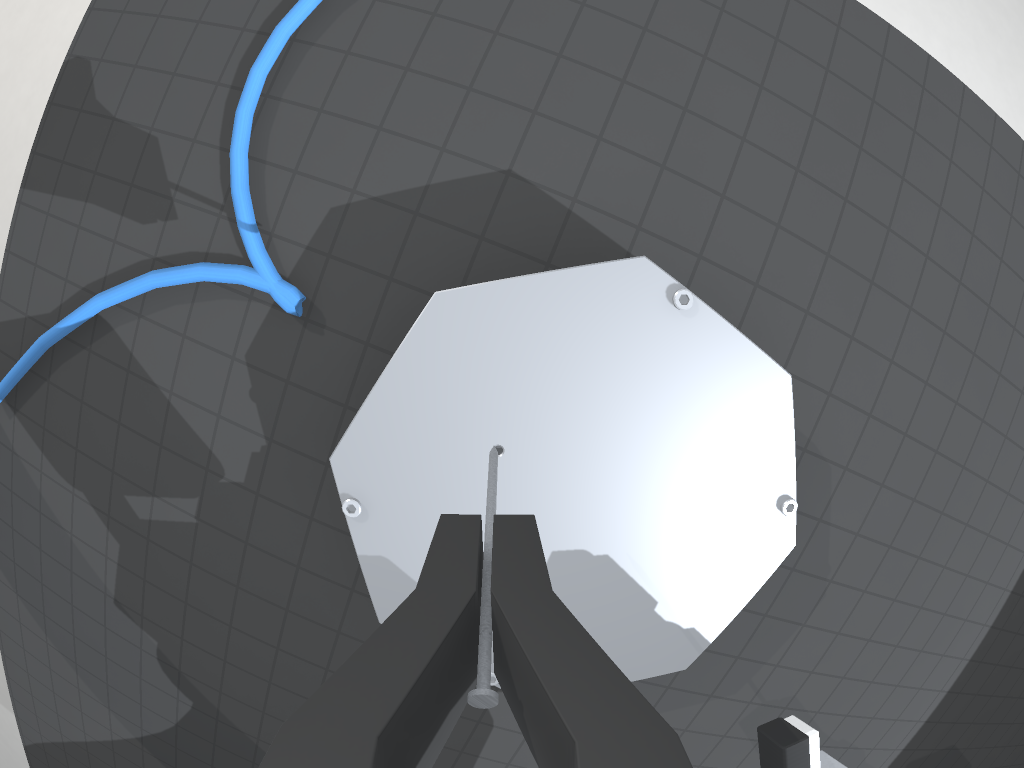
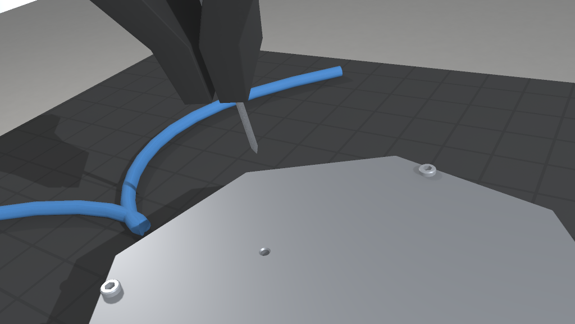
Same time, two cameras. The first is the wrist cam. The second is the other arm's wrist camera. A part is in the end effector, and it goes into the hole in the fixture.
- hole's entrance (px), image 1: (497, 450)
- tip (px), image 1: (494, 446)
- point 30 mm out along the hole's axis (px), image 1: (494, 490)
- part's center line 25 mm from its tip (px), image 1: (490, 524)
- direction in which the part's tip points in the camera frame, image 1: [0.00, -0.48, 0.88]
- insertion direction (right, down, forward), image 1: [0.00, -0.18, 0.98]
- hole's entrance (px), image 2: (264, 251)
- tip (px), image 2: (256, 153)
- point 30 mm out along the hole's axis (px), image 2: (248, 169)
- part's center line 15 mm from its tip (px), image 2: (244, 117)
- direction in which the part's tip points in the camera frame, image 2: [0.17, 0.62, 0.76]
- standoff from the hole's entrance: 28.8 mm
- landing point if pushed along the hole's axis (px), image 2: (270, 229)
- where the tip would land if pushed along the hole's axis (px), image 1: (497, 415)
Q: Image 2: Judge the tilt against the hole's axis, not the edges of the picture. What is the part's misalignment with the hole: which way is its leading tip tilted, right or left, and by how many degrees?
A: Right, 6 degrees
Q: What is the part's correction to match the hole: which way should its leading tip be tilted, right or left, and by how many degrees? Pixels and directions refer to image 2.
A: Left, 6 degrees
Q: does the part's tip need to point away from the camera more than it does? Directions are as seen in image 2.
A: no
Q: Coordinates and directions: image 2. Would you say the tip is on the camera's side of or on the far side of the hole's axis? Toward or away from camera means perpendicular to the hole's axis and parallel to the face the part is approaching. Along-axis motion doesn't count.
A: far side
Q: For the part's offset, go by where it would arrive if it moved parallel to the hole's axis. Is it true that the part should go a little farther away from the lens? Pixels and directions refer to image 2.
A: No
